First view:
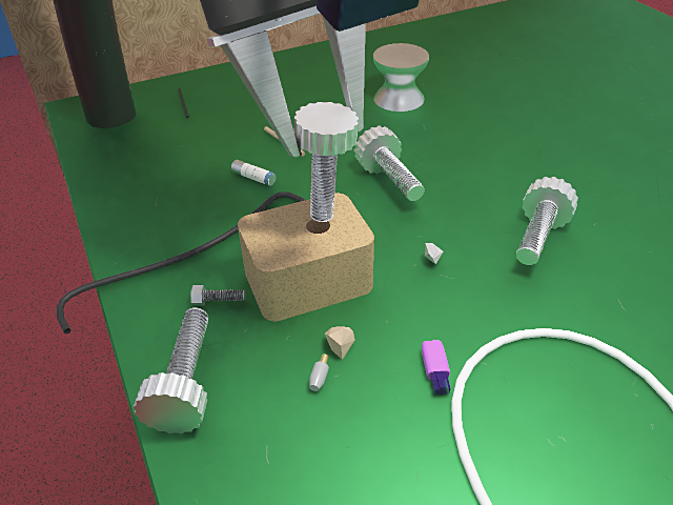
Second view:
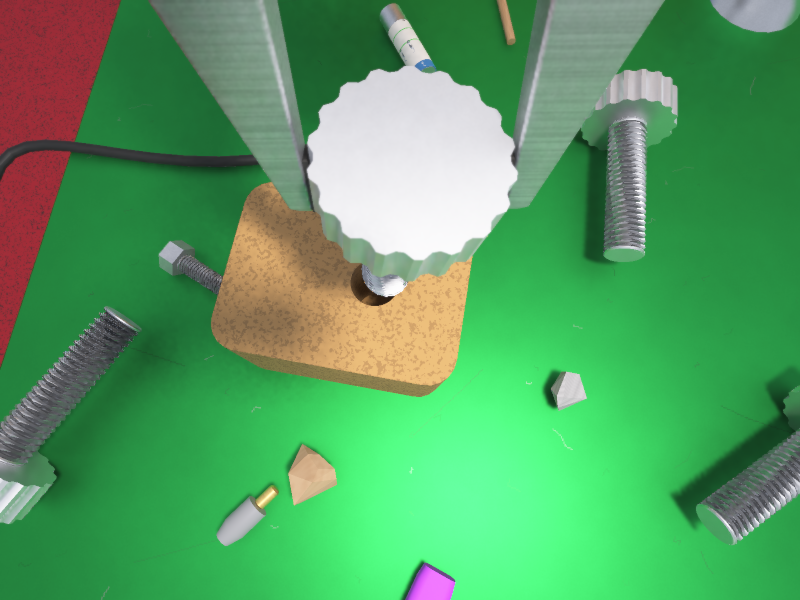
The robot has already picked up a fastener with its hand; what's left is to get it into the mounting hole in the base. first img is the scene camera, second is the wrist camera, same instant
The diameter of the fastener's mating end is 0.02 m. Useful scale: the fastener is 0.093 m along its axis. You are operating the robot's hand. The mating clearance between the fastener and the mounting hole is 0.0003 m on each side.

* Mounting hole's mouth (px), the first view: (318,225)
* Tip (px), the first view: (321,215)
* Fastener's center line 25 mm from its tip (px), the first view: (322,191)
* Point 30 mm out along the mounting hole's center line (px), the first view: (316,197)
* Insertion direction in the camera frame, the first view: [0.02, 0.74, 0.67]
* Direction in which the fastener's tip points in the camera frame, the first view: [-0.06, 0.74, 0.67]
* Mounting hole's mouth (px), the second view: (374,282)
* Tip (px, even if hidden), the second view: (386,273)
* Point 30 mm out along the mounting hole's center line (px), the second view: (373,257)
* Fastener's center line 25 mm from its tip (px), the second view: (390,253)
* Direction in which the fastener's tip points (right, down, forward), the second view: [-0.09, 0.23, 0.97]
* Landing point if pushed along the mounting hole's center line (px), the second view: (385,279)
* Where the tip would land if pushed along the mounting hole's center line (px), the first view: (322,223)
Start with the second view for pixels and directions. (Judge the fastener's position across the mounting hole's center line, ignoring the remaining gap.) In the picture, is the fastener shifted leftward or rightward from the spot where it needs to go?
It's shifted rightward.
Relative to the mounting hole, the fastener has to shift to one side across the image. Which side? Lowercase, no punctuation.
left
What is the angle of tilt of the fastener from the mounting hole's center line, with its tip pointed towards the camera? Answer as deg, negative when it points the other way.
-2
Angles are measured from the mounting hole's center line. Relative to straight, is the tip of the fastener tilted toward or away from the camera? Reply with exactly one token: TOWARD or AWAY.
AWAY
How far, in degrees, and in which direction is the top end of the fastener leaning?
4° to the right
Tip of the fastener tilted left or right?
Left
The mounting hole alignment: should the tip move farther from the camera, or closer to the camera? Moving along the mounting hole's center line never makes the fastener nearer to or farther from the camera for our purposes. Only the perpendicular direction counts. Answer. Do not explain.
Closer
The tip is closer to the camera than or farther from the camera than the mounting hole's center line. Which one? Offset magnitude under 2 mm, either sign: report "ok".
ok
